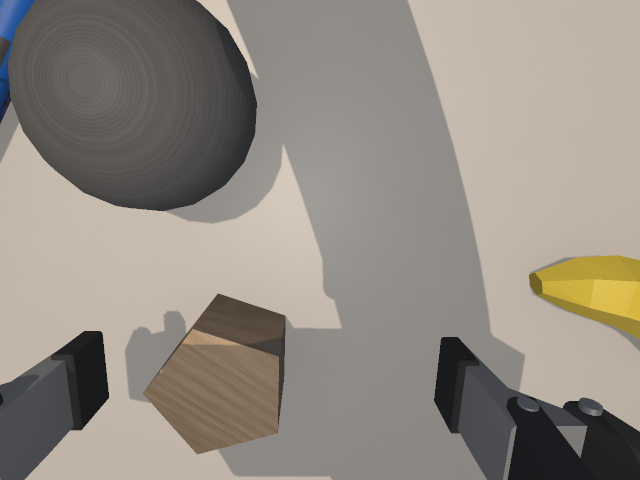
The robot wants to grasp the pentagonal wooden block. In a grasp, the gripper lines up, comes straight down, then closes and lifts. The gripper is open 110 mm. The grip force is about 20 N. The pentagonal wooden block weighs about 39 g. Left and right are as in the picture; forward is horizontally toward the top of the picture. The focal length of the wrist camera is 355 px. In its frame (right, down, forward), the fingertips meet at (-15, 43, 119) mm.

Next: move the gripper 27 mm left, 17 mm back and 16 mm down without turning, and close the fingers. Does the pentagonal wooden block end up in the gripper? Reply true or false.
true

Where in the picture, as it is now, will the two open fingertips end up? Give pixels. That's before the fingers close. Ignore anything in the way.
(63, 384) and (350, 387)

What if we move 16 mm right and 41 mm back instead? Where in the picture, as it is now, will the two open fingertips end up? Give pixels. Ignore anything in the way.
(167, 469) and (472, 470)
